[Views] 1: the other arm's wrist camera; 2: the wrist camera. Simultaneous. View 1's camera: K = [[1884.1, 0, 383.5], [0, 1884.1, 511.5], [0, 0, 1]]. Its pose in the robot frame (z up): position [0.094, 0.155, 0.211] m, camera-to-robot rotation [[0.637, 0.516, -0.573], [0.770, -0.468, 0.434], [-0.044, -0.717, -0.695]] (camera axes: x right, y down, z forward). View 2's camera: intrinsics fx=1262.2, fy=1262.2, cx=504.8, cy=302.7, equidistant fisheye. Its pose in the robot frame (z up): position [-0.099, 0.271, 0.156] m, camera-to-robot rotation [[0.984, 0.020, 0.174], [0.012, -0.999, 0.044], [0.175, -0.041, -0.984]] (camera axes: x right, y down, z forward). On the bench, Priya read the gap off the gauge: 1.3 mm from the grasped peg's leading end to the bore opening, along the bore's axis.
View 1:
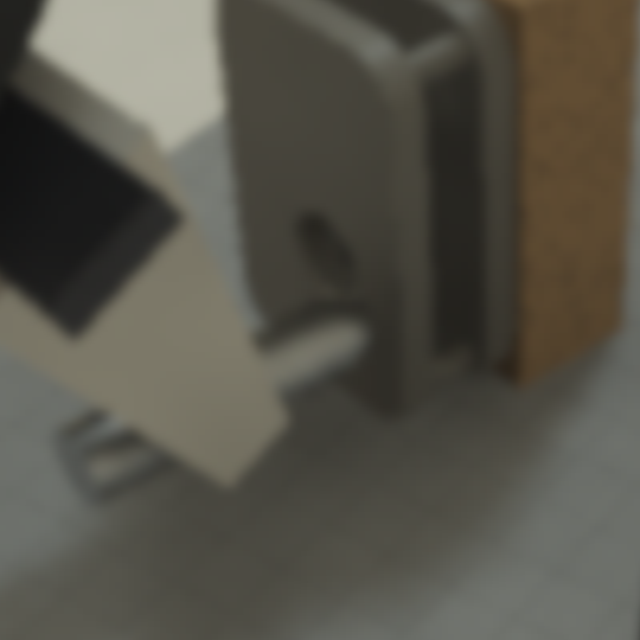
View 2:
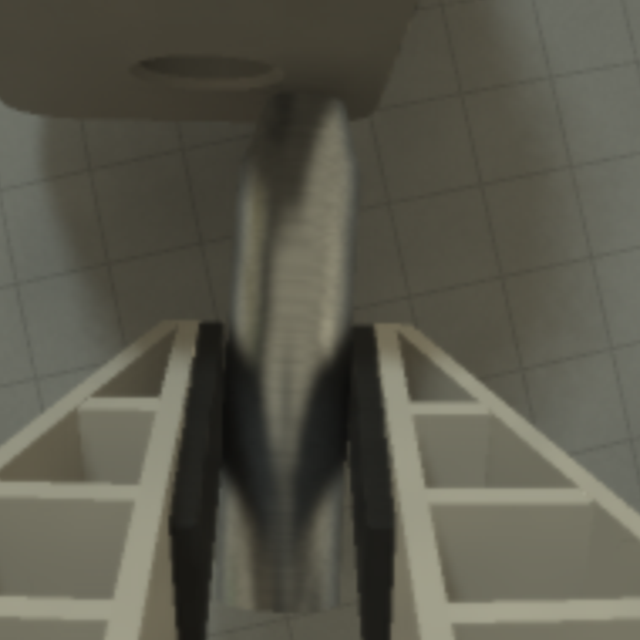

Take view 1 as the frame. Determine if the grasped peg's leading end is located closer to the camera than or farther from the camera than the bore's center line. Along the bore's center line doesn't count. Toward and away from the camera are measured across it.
Closer
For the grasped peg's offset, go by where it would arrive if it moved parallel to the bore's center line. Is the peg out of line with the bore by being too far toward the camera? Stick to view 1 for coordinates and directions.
Yes
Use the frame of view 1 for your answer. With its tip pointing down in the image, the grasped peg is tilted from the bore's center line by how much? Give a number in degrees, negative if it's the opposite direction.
1
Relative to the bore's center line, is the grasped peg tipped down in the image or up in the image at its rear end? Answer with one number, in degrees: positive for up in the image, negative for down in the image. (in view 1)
1
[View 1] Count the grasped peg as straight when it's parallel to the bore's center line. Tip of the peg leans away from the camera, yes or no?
No
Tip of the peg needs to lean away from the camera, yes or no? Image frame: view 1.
Yes
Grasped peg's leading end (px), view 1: (362,320)
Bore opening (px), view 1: (325,256)
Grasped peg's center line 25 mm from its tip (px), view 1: (233,386)
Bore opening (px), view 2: (206,73)
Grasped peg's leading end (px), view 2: (305,100)
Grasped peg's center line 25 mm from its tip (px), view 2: (289,334)
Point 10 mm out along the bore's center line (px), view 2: (202,170)
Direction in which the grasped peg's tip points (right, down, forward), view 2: [0.05, -1.00, 0.04]
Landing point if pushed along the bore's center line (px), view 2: (306,88)
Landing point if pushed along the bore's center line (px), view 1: (368,316)
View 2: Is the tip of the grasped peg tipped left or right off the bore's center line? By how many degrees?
2° right
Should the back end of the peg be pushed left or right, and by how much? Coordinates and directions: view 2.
Right, 2°
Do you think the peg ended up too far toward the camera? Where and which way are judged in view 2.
No
